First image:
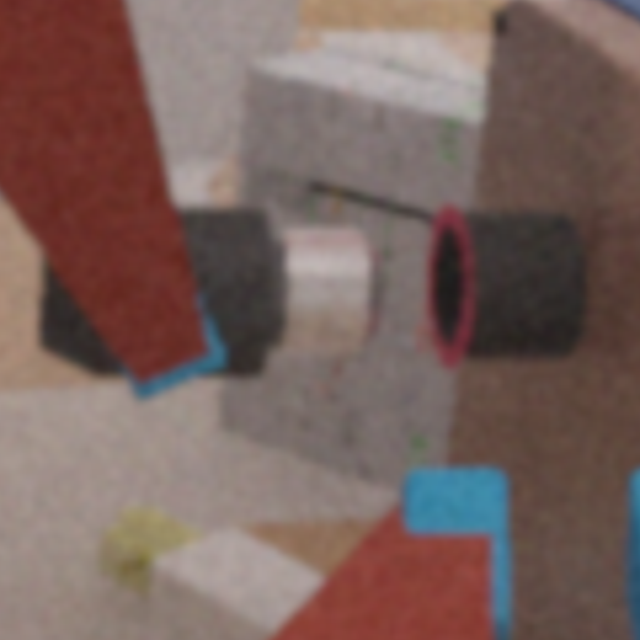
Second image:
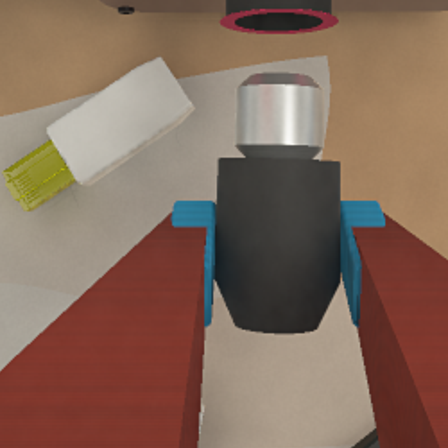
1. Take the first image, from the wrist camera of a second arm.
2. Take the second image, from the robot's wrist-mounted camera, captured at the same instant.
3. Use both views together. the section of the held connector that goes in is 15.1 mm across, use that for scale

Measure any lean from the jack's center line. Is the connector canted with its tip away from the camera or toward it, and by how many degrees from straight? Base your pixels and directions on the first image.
Tip toward the camera, 2°
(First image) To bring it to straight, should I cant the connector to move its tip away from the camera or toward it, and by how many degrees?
Tip away from the camera, 2°
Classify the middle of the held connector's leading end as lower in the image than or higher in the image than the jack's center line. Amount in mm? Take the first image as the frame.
Lower, 0.9 mm
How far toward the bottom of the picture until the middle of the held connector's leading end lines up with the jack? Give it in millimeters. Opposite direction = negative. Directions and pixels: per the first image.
-0.9
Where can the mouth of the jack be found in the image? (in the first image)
(448, 285)
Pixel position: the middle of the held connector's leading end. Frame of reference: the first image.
(374, 292)
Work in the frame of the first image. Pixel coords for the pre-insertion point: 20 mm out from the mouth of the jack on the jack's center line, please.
(289, 285)
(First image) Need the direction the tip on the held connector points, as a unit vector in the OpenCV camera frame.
[0.96, 0.05, 0.27]
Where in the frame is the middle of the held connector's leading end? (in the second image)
(280, 77)
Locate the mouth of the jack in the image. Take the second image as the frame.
(278, 22)
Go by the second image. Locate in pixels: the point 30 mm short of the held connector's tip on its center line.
(277, 261)
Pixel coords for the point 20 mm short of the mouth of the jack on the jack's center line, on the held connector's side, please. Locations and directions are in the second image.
(280, 139)
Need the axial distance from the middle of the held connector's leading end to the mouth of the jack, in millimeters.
9.4 mm
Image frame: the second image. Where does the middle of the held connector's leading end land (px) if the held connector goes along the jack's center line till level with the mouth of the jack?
(279, 23)
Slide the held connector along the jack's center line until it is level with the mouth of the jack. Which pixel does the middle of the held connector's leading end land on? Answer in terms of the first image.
(448, 292)
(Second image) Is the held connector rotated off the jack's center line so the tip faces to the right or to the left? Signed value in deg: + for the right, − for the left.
2
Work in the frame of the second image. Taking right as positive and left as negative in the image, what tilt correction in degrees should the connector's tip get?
-2°
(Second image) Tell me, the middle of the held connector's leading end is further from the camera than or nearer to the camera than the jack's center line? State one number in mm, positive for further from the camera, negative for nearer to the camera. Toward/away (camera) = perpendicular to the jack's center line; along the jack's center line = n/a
0.8
